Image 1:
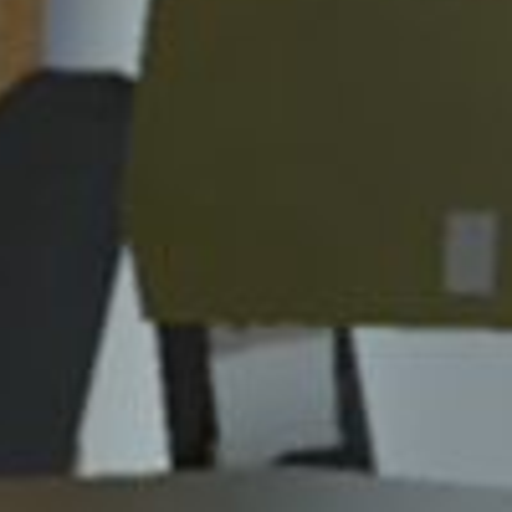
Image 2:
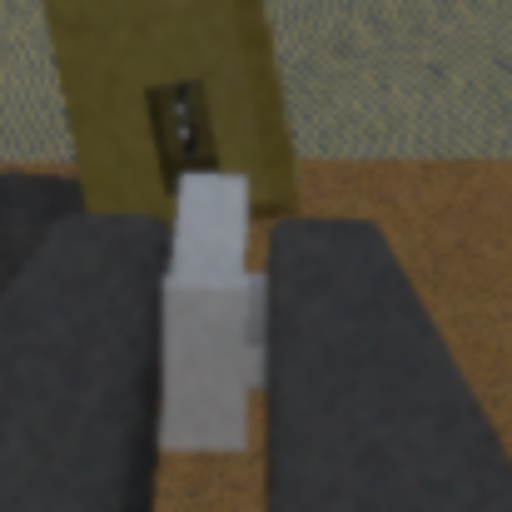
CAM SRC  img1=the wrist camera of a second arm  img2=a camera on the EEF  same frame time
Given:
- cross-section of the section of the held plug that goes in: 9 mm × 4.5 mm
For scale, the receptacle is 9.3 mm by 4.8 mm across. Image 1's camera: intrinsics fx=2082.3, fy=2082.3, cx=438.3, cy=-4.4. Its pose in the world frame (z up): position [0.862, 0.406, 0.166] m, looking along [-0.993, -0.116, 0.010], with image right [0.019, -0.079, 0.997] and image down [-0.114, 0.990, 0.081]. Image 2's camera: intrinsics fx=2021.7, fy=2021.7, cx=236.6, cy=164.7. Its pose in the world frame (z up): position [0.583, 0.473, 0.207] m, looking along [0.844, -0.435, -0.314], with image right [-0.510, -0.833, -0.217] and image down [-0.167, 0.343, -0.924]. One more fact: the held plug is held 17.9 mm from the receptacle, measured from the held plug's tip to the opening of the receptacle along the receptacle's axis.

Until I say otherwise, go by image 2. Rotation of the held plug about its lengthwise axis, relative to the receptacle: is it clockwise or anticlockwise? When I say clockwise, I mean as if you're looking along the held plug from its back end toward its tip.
clockwise
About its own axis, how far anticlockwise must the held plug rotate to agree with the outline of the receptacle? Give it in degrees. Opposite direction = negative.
11
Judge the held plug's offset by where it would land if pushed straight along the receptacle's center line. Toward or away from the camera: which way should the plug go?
Toward the camera
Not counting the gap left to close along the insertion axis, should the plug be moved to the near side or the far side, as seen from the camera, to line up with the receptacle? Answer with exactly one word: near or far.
near
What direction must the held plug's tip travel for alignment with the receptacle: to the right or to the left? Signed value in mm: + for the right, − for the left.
-3.0
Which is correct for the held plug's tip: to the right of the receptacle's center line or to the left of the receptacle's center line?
right
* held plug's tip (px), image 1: (267,320)
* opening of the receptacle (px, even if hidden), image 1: (290,219)
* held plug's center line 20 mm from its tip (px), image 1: (278,442)
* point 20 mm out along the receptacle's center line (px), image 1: (301,364)
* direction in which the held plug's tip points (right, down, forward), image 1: [0.02, -0.62, -0.78]
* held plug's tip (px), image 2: (213,233)
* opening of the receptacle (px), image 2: (183,138)
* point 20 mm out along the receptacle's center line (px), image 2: (173,214)
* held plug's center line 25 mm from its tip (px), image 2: (204,366)
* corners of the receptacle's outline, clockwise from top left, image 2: (143,88), (202,77), (223,187), (165,197)
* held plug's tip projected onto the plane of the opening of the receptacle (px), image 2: (218,163)
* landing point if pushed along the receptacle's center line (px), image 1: (254,188)
